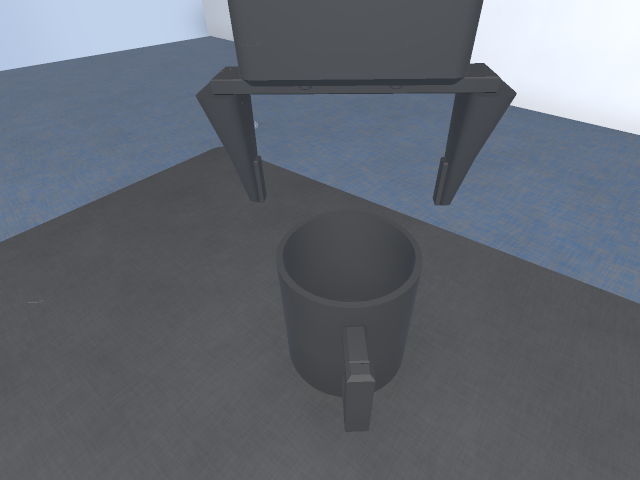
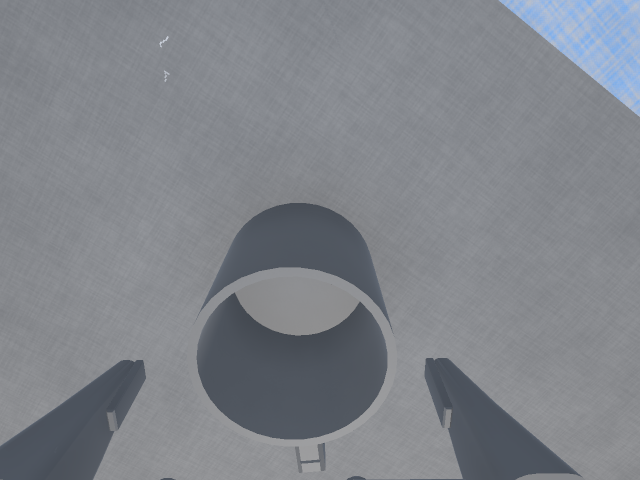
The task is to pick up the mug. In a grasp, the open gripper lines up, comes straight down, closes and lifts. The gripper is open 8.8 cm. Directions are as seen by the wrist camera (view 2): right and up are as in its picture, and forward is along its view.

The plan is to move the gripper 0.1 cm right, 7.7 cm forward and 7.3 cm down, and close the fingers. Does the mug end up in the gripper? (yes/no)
no
